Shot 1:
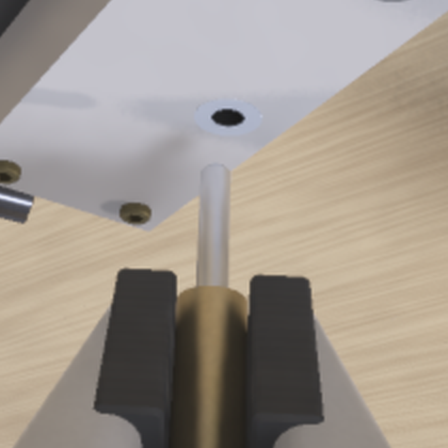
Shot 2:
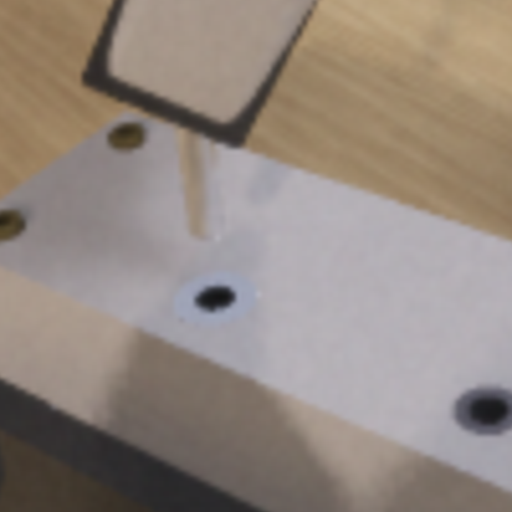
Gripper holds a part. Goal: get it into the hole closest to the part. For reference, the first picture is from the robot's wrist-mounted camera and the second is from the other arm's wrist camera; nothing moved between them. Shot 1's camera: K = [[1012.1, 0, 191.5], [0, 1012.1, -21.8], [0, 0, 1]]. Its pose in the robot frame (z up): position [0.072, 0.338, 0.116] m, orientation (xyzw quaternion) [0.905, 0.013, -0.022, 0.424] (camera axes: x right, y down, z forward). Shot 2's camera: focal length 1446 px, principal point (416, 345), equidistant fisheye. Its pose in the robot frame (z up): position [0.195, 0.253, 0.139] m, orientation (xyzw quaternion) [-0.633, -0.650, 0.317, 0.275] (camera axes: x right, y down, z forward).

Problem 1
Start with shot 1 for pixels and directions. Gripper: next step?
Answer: Move the part 1 mm right. Then push it straight in.
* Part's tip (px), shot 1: (215, 169)
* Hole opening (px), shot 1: (228, 117)
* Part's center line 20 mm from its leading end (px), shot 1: (211, 317)
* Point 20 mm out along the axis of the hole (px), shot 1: (223, 256)
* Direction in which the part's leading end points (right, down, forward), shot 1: [0.04, -0.75, 0.66]
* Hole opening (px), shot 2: (215, 298)
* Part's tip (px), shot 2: (207, 232)
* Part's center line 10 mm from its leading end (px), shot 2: (197, 154)
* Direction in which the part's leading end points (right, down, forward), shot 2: [0.01, 0.76, 0.65]
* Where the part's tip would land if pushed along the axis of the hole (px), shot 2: (216, 290)
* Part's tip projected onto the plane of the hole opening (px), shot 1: (217, 117)
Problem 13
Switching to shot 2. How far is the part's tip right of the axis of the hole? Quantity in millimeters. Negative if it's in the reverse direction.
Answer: 0
